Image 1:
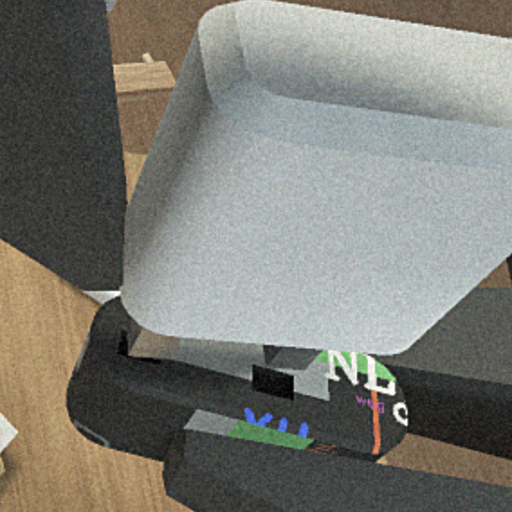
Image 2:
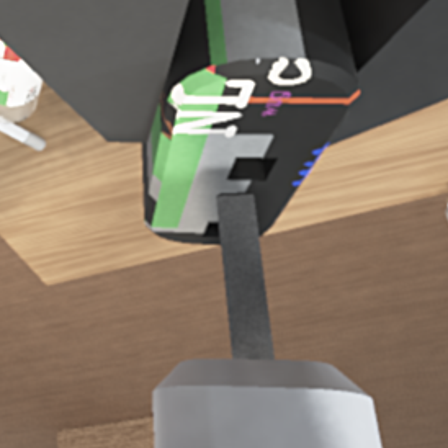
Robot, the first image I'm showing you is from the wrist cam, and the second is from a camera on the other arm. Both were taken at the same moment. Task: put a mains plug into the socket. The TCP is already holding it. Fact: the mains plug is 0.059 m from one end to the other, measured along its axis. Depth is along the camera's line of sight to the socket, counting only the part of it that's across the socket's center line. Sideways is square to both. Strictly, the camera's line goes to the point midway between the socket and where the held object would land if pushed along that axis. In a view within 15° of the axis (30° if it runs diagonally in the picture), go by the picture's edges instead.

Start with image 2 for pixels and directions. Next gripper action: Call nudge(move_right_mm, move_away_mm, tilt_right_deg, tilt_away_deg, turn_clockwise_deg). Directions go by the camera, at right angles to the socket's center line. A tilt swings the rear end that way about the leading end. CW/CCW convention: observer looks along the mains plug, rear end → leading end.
nudge(0.0, 0.1, 0, 0, 12)

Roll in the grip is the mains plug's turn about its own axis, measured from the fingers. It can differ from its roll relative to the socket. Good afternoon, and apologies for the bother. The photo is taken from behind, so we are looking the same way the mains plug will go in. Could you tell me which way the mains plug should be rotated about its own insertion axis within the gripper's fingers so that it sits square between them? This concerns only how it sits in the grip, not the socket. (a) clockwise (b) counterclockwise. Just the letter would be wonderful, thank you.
a
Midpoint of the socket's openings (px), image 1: [206, 365]
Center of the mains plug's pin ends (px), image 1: [215, 353]
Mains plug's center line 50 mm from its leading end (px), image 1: [369, 132]
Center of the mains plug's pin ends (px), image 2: [238, 232]
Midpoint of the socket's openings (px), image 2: [234, 202]
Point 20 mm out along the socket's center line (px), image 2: [252, 367]
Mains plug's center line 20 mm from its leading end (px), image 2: [257, 405]
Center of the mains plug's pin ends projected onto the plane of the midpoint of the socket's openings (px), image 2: [235, 202]
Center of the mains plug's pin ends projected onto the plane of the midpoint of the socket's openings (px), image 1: [207, 365]

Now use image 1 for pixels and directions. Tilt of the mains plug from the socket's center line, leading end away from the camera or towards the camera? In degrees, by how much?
0.0°

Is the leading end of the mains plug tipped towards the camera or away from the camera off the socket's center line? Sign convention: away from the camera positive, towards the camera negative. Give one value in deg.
0.0
